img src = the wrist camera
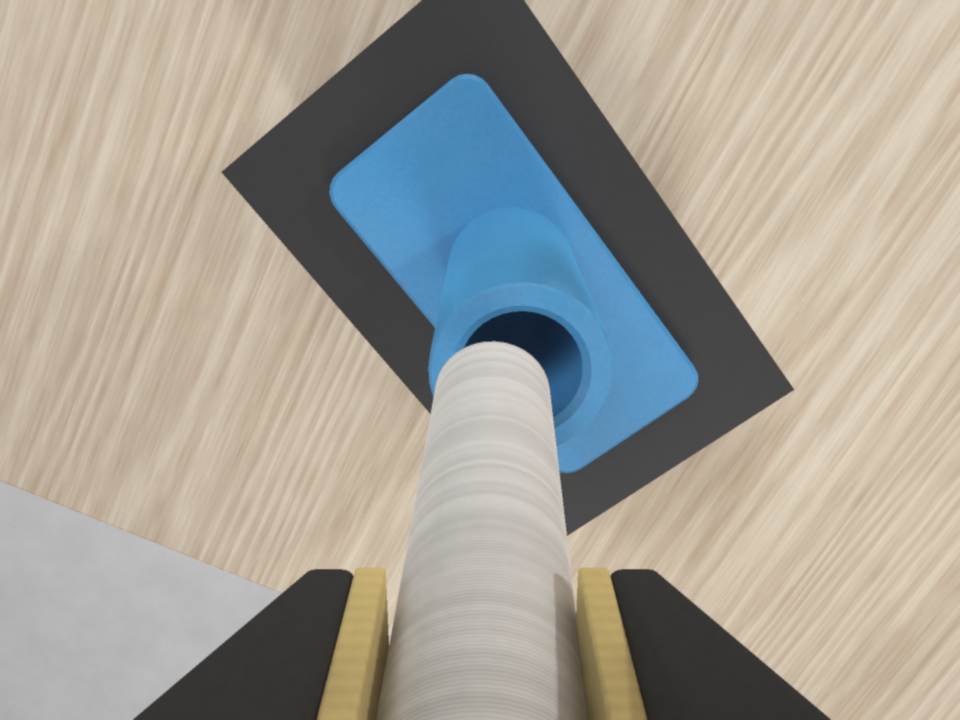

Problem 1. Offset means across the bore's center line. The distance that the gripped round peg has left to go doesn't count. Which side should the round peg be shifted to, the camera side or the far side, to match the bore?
The far side, 0.9 mm.
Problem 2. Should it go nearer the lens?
No
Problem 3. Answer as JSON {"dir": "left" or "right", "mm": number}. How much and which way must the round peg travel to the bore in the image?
{"dir": "right", "mm": 4.0}
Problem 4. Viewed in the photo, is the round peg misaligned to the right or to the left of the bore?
Left
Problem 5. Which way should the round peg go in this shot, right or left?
It should go right.
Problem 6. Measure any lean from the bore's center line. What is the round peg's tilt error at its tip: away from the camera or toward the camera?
The tip is off by 3° toward the camera.
